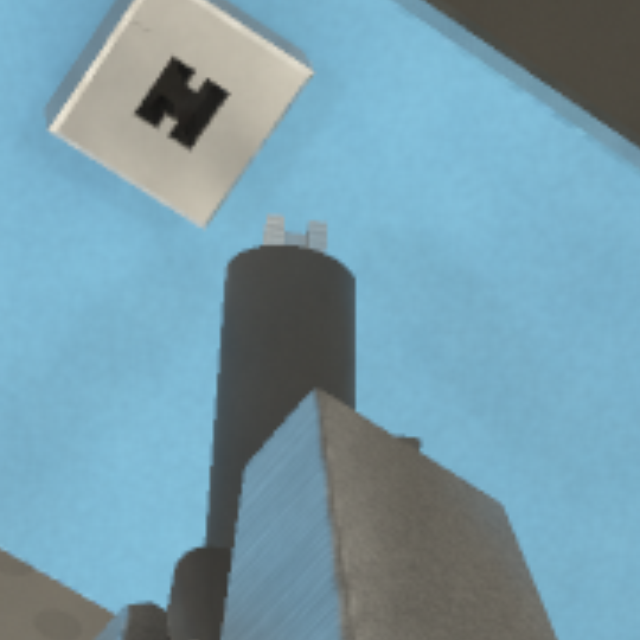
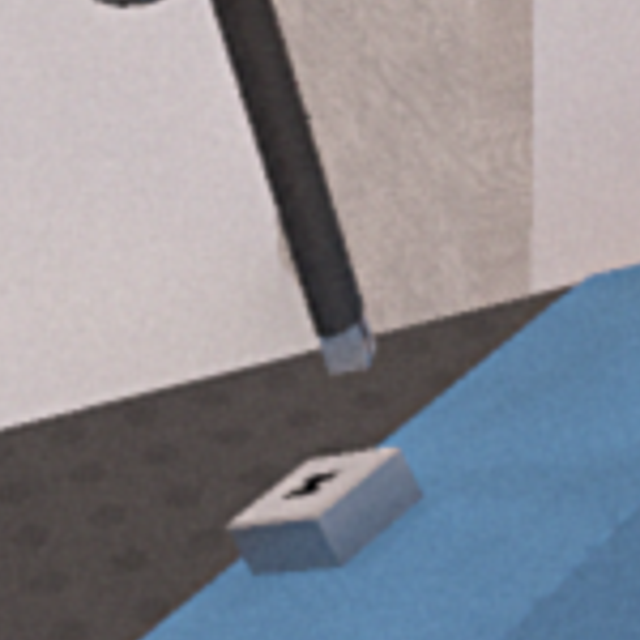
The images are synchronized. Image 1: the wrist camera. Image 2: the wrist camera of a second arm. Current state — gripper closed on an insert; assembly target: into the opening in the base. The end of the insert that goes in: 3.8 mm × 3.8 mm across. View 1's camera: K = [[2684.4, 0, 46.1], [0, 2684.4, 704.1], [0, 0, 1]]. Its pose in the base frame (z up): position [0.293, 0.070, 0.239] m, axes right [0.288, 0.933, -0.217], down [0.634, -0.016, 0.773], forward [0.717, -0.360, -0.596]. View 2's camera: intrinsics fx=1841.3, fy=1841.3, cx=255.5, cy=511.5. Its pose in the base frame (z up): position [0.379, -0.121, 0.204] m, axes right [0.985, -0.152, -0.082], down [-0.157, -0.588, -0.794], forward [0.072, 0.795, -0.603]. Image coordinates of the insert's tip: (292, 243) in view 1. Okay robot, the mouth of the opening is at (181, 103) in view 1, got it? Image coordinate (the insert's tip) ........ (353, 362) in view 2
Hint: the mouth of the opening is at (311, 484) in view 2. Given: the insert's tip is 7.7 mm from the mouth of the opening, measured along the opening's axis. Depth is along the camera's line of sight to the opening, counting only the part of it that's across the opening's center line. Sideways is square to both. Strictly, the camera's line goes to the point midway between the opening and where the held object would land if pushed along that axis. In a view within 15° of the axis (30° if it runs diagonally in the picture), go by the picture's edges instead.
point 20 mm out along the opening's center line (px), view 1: (214, 197)
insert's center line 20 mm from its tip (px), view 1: (285, 410)
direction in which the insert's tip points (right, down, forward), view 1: [0.09, -0.62, 0.78]
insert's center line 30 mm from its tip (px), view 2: (259, 57)
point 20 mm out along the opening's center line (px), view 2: (216, 293)
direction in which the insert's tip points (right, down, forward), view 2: [0.30, 0.85, 0.45]
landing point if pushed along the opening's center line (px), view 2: (387, 434)
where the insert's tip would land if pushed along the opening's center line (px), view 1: (276, 205)
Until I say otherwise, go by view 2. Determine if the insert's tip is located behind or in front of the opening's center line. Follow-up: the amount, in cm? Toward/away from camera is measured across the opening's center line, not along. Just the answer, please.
behind, 0.43 cm
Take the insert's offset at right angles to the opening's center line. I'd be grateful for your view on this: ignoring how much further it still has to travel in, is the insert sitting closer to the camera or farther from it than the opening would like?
farther
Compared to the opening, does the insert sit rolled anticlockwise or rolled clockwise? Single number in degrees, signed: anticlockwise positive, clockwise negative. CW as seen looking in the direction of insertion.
26
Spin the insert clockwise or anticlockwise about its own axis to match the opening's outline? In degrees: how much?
clockwise, 26°
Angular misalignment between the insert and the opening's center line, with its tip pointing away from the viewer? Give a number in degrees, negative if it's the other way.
11
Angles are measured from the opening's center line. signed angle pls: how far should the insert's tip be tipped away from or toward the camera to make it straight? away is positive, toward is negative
-11°
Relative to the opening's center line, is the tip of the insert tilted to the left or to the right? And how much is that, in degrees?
left, 8°
